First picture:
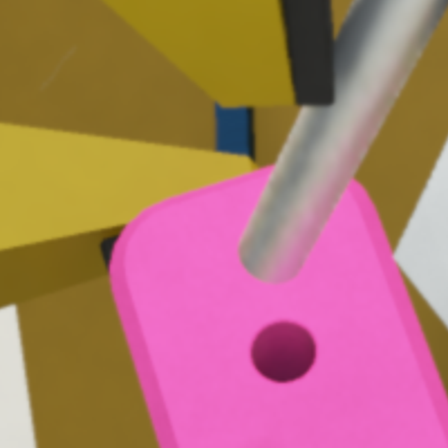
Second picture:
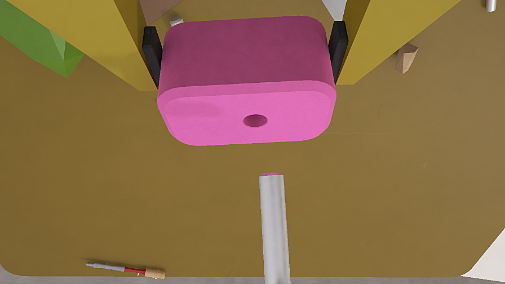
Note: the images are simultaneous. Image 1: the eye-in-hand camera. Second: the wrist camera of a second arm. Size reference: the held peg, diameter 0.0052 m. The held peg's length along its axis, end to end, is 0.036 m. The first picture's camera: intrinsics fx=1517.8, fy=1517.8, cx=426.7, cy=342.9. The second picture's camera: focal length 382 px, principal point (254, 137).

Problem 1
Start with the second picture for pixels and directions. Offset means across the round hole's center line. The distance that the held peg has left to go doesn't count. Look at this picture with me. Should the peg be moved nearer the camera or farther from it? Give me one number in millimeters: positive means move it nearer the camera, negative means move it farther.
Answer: +1 mm

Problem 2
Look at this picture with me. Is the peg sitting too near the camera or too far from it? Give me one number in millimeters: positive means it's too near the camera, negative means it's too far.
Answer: -1 mm

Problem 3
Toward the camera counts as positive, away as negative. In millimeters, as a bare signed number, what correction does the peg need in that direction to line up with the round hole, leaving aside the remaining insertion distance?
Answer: 1

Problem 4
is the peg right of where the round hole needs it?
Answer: yes

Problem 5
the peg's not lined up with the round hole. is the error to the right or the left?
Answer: to the right

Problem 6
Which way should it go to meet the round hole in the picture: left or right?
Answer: Left

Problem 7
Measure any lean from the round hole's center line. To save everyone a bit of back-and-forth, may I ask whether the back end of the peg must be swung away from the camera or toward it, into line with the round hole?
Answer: Toward

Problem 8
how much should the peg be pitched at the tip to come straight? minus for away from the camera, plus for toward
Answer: -21°
